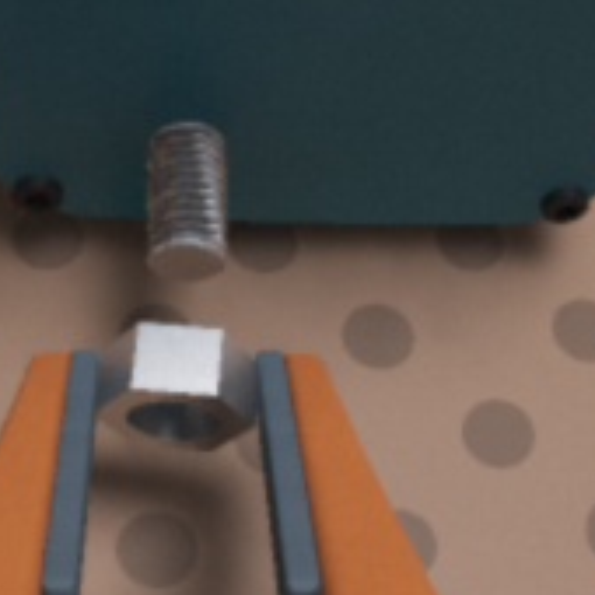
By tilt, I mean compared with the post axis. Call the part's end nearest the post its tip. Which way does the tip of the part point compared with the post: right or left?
Right
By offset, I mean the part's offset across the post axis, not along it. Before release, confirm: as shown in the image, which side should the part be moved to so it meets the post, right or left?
Right
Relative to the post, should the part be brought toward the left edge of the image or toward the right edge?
It should be brought toward the right edge.
